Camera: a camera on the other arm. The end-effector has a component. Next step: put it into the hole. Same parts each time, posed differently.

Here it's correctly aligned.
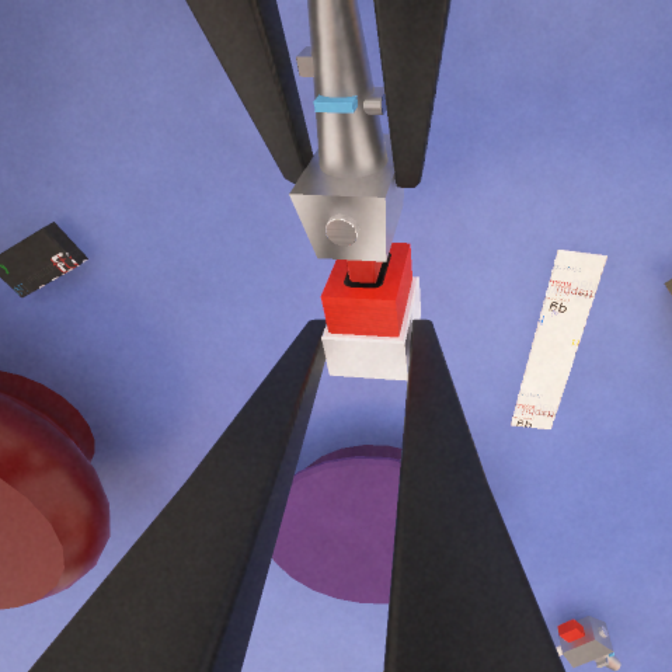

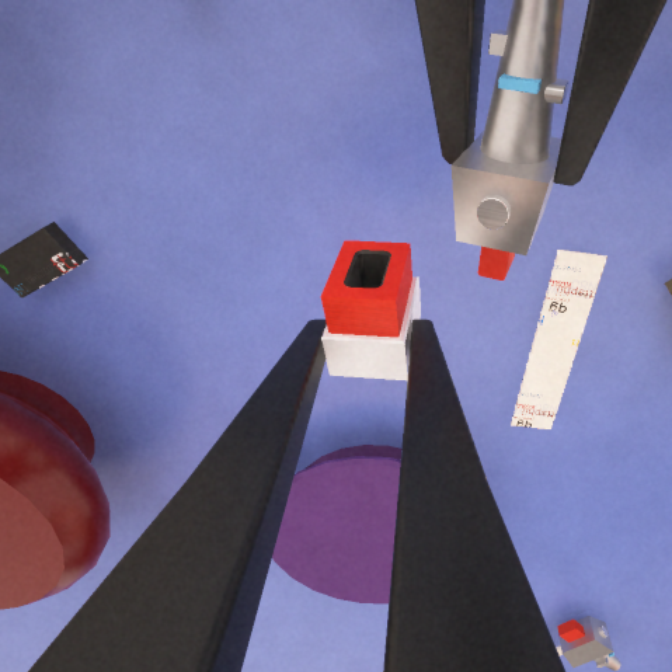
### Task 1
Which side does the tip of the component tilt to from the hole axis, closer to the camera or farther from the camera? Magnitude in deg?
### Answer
Closer, 6°
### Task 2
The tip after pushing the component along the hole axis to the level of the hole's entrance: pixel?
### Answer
x=495, y=273
